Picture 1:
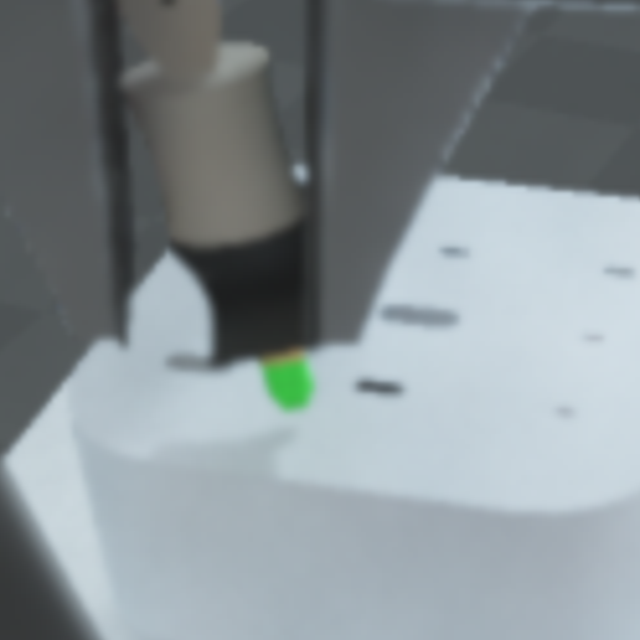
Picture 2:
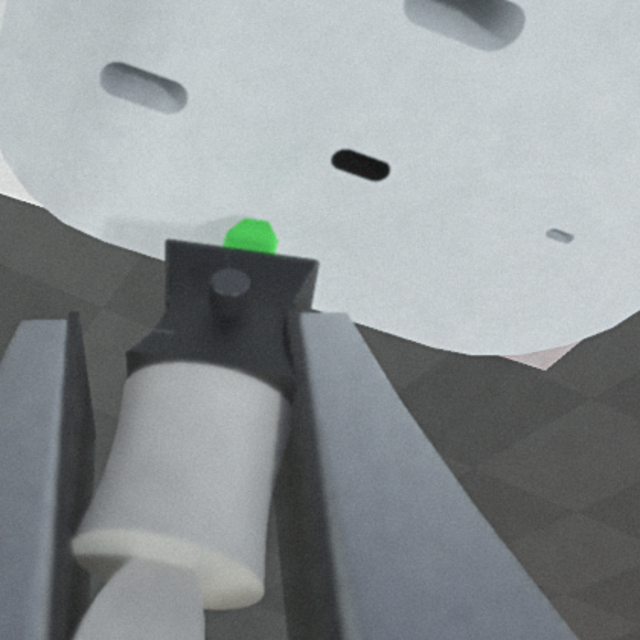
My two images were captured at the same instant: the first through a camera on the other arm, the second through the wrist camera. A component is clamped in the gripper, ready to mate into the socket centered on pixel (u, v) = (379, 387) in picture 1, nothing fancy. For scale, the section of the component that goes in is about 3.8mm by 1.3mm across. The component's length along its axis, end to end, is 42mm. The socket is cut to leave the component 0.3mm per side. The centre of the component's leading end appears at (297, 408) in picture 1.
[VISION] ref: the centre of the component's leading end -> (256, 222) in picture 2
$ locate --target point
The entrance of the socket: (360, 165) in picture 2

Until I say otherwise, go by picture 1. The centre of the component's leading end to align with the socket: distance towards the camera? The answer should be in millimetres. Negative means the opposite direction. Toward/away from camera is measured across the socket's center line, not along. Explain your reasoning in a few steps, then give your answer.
Picture 1: tip at (297, 408), socket at (379, 387)
Picture 2: tip at (256, 222), socket at (360, 165)
Let g be the gap along the axis, d the offset away from picture 1's camera, and s the offset to the right in picture 1
s ≈ -6.7 mm
In picture 1 it looks -1.2 mm out along the axis: 0.83 g + 0.55 d + 0.02 s = -1.2
In picture 2 it looks 2.9 mm out along the axis: 0.61 g - 0.78 d + 0.15 s = 2.9
Solving: g = 1.3 mm, d = -4.0 mm
Final answer: -4.0
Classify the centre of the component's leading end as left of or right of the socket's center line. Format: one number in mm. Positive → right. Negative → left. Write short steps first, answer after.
Tip at (297, 408), socket at (379, 387)
Gap along the axis ≈ 1.4 mm
Pushed straight in, it lands at (298, 422)
Its miss has a component of 84.0 px left
Scale that way ≈ 12.46 px/mm
Offset = 84.0 / 12.46 = 6.7 mm
Final answer: -6.7
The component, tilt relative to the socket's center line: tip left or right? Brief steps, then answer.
Tip at (297, 408)
30 mm back along its center line: (187, 47)
If it were straight, that would be at (249, 42)
The difference has a component of 62.6 px left
At about 14.96 px/mm, that's 62.6 / 14.96 = 4.2 mm
Its tail end leans asin(4.2 / 30) = 8° that way, so its tip points right
Final answer: right
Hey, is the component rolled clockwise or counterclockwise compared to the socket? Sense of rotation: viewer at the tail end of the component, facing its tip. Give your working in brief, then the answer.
Across its tip, its midline runs from (284, 410) to (309, 405)
Matched to the socket, that would run from (285, 408) to (308, 408)
So it's rolled about 21° counterclockwise
Final answer: counterclockwise
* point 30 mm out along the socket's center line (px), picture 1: (346, 32)
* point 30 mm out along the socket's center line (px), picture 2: (386, 565)
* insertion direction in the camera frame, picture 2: [0.13, -0.80, 0.59]
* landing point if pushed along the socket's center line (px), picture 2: (256, 209)
